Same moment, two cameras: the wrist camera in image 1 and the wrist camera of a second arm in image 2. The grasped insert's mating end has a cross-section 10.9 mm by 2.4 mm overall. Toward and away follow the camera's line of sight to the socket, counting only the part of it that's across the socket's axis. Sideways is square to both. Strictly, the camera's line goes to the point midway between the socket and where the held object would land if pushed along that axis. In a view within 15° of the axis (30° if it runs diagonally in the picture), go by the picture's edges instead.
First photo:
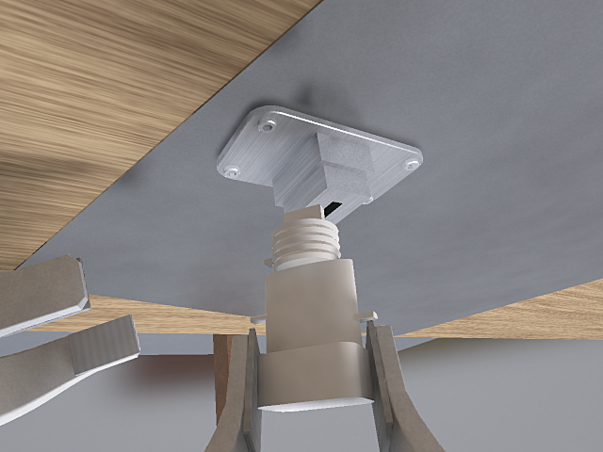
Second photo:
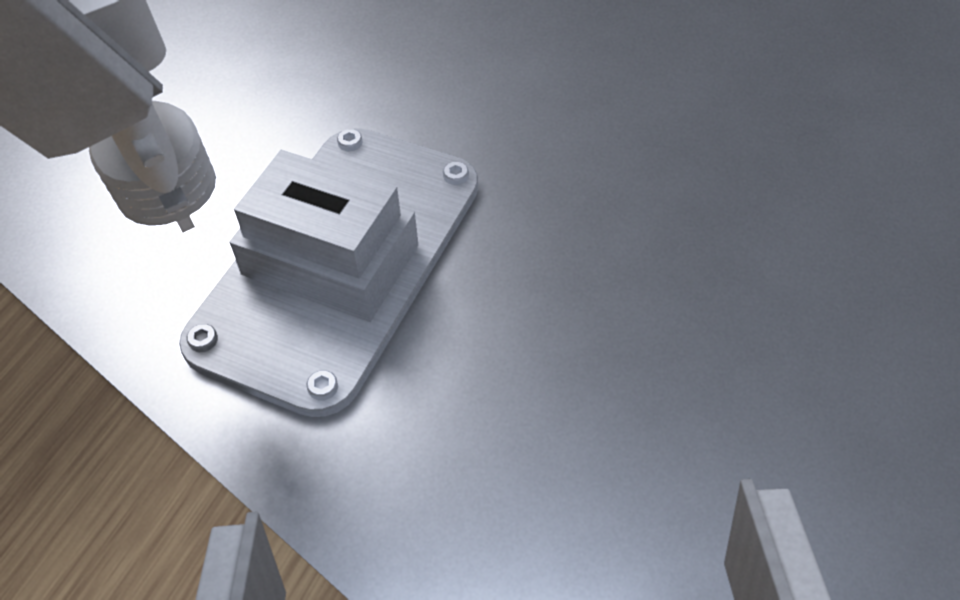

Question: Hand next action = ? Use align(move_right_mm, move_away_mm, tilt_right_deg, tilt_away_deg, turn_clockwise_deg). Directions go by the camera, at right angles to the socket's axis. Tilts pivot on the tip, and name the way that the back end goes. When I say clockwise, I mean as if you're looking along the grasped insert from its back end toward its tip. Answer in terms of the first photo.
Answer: align(6.9, 22.4, 4, 2, -35)
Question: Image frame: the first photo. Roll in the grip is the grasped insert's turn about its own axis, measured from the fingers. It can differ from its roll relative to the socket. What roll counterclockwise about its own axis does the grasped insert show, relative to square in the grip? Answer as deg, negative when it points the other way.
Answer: +22
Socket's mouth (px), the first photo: (326, 211)
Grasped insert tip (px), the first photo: (303, 210)
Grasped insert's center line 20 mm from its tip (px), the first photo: (307, 279)
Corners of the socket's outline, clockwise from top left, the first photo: (311, 219), (332, 201), (343, 203), (321, 220)
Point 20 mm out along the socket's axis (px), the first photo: (336, 268)
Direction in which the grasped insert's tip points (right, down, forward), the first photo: [-0.06, -0.89, 0.46]
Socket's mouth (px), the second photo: (315, 197)
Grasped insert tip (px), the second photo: (178, 209)
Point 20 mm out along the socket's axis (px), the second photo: (295, 115)
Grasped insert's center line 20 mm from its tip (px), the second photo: (135, 127)
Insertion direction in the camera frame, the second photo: [0.02, 0.59, 0.81]
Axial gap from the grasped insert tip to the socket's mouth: 10.0 mm
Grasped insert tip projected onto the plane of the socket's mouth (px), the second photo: (194, 247)
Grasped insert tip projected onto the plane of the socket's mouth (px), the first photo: (298, 179)
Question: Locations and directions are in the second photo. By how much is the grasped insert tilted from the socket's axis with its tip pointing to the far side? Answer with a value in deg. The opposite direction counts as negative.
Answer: +3
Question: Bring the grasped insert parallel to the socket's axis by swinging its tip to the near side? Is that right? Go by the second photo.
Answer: Yes
